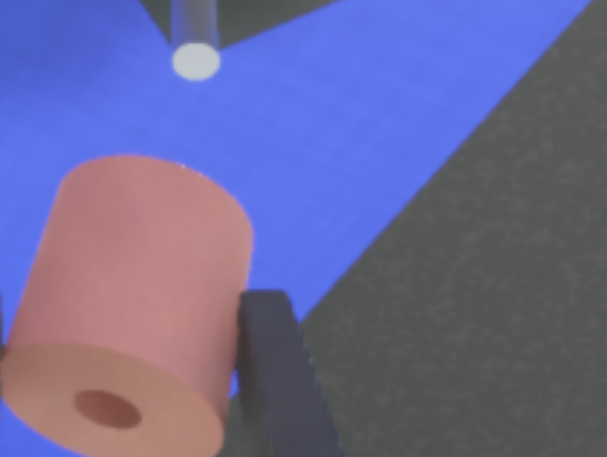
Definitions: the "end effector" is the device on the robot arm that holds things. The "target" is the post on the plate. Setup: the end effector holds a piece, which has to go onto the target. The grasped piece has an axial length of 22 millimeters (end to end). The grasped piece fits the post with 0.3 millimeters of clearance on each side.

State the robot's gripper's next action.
Tilt the piece's back end 11 degrees right and 8 degrees closer to the camera, pivoting on its leading end. Shift the piece 5.3 mm right. Then slide it straight on.
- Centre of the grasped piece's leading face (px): (153, 220)
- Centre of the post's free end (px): (195, 61)
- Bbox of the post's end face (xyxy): [172, 42, 219, 79]
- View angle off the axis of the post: 38 degrees
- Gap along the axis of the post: 28.3 mm
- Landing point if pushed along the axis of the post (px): (156, 61)
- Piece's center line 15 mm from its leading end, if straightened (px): (151, 335)
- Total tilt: 13 degrees
